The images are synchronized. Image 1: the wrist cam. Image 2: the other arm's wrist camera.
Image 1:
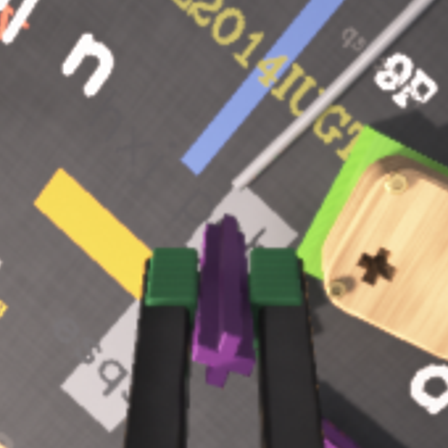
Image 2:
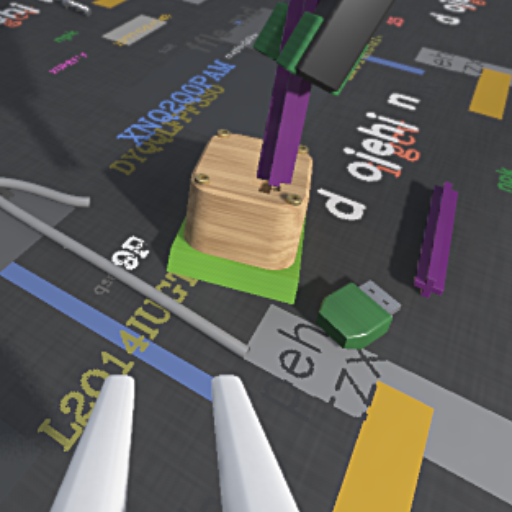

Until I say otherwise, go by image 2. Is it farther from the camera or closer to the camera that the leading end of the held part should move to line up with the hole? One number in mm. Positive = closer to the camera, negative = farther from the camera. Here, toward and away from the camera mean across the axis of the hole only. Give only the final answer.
-45
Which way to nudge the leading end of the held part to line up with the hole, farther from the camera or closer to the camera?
farther
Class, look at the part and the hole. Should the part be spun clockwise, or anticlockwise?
clockwise
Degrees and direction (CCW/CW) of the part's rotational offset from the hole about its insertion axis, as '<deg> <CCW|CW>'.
7 CCW
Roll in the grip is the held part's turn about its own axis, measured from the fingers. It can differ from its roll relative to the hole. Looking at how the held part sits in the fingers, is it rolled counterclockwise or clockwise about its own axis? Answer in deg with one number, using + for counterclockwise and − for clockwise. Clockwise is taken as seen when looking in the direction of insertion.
-18
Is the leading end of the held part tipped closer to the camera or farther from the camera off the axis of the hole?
closer
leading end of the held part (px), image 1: (224, 232)
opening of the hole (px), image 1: (377, 266)
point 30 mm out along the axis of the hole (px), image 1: (388, 302)
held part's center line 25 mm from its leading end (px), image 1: (223, 267)
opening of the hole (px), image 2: (265, 185)
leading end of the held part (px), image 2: (273, 180)
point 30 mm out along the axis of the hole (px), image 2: (278, 115)
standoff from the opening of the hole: 28 mm
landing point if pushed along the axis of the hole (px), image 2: (258, 254)
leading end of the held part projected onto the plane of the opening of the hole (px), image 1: (234, 208)
